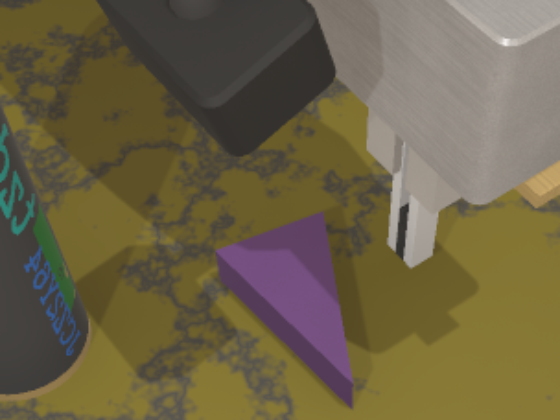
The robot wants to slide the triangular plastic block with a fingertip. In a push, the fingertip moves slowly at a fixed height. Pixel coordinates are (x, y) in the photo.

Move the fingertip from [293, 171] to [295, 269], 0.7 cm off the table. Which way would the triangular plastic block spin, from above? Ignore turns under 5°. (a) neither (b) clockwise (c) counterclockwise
a
